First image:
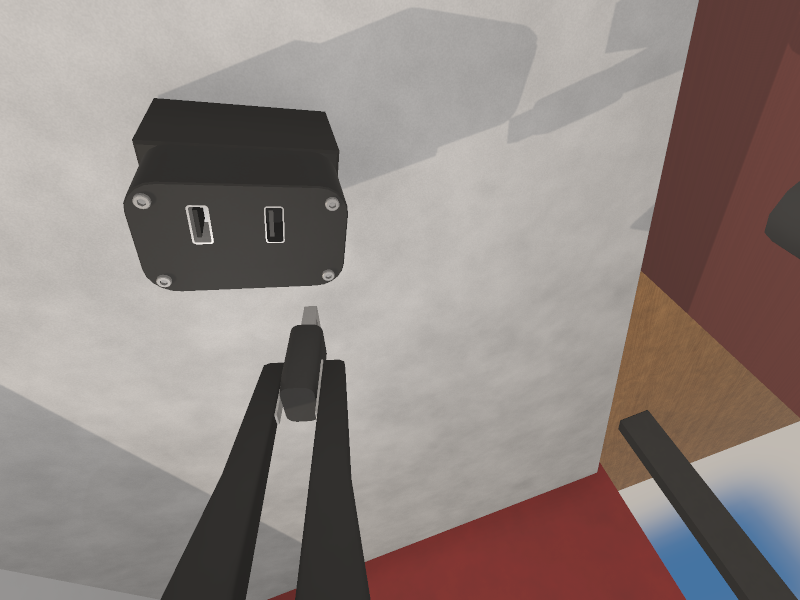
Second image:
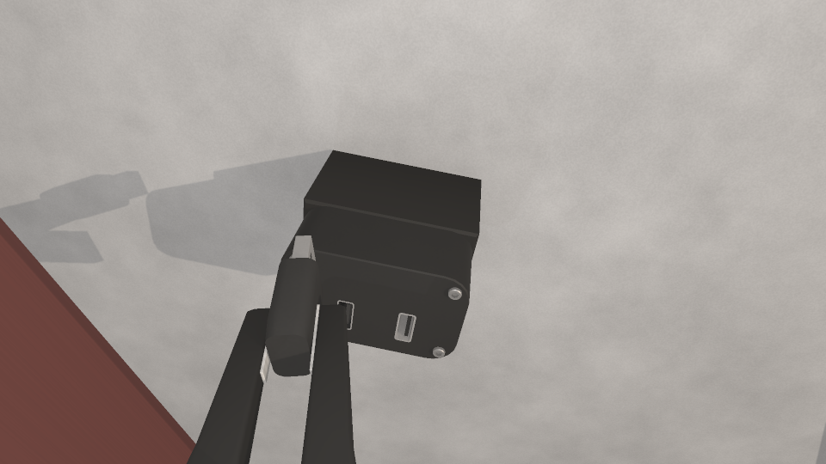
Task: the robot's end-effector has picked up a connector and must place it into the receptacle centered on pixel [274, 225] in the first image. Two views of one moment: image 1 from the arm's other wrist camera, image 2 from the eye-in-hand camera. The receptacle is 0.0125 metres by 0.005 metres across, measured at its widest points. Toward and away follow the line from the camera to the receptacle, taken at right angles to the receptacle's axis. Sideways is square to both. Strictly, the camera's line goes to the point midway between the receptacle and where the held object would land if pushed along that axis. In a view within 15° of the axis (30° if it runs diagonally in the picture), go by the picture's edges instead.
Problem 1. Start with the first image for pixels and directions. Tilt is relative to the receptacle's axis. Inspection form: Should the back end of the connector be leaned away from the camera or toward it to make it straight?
The back end should be leaned 3° away from the camera.
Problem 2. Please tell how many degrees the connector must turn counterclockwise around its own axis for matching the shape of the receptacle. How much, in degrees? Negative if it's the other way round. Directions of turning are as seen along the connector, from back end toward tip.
-9
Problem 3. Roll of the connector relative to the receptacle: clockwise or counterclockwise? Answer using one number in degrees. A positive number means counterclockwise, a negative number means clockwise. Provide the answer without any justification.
9
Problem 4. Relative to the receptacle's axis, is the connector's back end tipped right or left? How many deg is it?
Left, 11°
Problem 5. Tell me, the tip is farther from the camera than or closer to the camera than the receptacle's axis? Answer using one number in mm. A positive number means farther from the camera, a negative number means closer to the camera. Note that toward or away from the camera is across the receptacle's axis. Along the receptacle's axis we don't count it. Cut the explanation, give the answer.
34.1
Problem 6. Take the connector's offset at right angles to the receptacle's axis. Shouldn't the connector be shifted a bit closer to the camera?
Yes
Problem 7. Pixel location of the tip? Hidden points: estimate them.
[313, 318]
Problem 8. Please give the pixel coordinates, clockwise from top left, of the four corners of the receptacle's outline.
[265, 207], [282, 207], [283, 241], [267, 241]
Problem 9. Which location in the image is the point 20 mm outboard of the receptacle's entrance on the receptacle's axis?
[277, 263]
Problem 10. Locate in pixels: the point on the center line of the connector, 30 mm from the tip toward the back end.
[303, 383]
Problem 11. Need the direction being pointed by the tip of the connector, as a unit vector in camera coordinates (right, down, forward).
[-0.06, -0.63, 0.77]
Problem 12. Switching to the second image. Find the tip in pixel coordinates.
[306, 250]
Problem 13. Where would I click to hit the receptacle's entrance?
[344, 315]
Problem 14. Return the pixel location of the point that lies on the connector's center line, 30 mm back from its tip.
[294, 330]
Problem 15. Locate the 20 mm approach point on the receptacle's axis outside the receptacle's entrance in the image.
[329, 359]
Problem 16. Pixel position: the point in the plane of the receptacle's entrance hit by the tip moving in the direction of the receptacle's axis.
[315, 232]
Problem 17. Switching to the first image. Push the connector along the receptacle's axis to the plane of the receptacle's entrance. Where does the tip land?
[310, 301]
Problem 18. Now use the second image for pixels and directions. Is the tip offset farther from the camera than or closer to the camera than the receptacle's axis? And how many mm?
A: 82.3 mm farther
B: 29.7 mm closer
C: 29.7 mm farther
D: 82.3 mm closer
B
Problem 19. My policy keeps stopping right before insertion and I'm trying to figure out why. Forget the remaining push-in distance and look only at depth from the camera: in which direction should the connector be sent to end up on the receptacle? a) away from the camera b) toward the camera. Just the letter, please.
a
